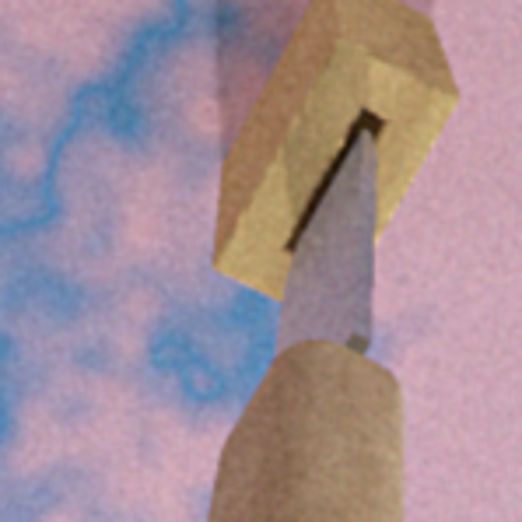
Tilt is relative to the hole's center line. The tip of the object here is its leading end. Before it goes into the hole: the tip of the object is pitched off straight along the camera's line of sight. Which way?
Toward the lens

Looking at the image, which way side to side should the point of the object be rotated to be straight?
Left

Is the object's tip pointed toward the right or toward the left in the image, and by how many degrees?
Toward the right, 4°
